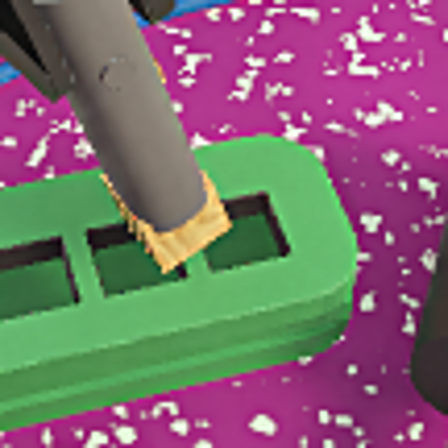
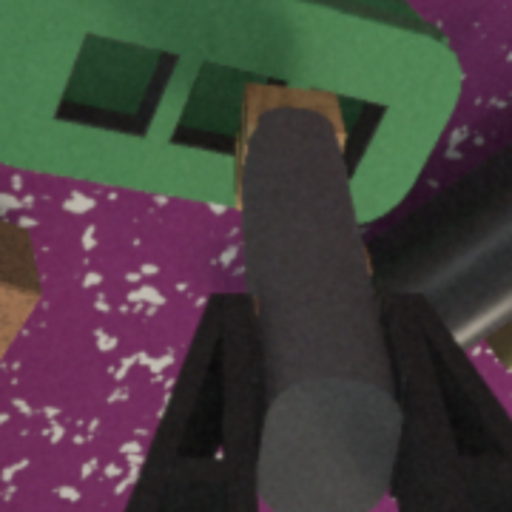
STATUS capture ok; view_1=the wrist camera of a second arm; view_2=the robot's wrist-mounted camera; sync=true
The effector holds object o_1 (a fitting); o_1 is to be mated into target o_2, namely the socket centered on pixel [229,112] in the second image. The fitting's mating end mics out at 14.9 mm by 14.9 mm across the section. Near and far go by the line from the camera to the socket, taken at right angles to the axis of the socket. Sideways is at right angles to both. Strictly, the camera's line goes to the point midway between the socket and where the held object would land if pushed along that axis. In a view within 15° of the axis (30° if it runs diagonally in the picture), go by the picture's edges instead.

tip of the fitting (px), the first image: x=177, y=225
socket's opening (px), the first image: x=135, y=253
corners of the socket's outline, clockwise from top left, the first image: x=86, y=231, x=164, y=214, x=186, y=277, x=106, y=295
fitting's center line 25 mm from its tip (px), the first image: x=141, y=148
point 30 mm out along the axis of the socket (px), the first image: x=134, y=147
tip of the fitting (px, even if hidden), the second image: x=283, y=126
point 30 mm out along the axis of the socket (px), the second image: x=285, y=219
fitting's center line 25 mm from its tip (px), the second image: x=294, y=204
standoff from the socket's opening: 3.6 mm
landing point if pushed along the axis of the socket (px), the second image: x=277, y=114
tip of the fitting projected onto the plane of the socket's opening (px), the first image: x=177, y=237
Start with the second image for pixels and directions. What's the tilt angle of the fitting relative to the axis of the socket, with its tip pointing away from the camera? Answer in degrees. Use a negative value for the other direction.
12
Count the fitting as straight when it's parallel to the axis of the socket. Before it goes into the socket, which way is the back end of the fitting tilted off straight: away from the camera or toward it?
The back end is tilted 12° toward the camera.
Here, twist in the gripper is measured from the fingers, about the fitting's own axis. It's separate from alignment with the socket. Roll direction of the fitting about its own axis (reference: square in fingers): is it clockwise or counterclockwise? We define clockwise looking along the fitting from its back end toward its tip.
clockwise
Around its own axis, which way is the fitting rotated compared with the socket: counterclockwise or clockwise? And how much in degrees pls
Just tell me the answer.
15° counterclockwise
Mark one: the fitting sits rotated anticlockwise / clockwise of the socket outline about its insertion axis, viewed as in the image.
anticlockwise
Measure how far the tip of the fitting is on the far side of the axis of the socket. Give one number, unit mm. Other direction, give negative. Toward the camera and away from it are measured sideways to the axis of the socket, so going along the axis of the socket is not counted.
5.4
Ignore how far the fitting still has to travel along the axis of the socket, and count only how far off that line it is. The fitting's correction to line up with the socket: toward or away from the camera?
Toward
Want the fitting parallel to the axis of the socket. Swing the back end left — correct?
no
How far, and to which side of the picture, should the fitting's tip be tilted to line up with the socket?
11° to the left
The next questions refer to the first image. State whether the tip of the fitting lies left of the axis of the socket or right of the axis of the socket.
right
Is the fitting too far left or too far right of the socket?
right
